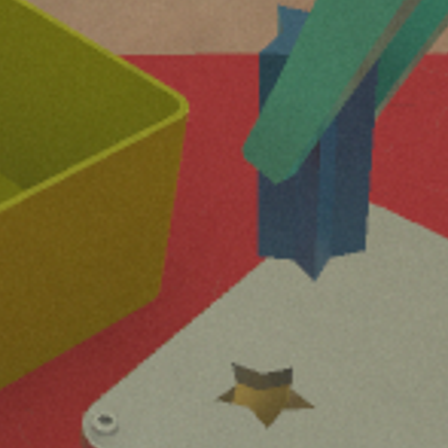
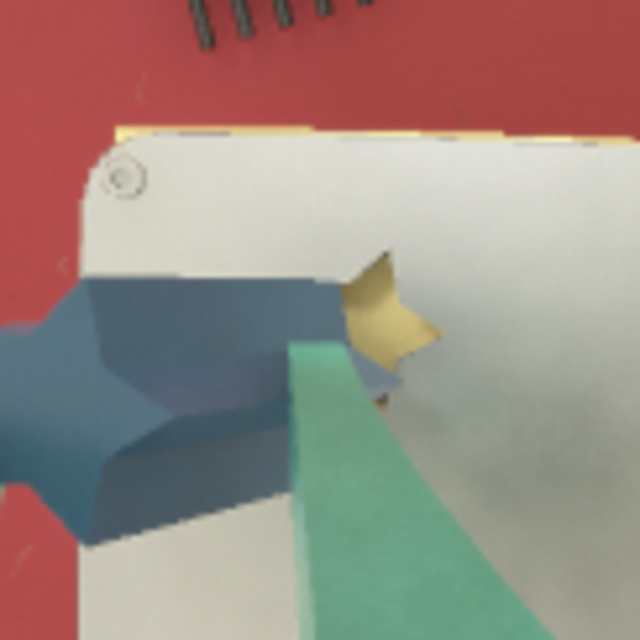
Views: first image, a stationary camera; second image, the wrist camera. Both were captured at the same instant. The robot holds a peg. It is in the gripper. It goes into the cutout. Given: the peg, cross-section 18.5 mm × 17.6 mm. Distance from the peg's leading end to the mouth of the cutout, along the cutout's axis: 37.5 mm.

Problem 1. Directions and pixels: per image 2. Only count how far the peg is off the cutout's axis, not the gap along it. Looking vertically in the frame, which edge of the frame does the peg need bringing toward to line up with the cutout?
The top edge
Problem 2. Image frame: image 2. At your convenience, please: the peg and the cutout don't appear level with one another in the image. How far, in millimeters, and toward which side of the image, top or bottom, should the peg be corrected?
Toward the top, 2.4 mm
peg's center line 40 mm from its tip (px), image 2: [96, 405]
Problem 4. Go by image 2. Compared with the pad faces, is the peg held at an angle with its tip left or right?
right
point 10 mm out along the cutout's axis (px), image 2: [348, 335]
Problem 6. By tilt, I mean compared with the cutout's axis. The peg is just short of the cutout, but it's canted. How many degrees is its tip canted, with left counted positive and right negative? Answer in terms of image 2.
-13°
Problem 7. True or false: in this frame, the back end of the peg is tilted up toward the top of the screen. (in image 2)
True
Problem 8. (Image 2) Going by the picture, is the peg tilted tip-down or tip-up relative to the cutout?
tip-down
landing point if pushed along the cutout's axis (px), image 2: [358, 351]
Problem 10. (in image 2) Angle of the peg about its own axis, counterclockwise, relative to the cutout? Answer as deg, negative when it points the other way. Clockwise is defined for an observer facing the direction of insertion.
2
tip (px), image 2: [307, 379]
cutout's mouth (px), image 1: [264, 393]
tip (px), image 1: [309, 240]
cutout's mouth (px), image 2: [359, 330]
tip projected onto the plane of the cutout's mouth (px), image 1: [274, 399]
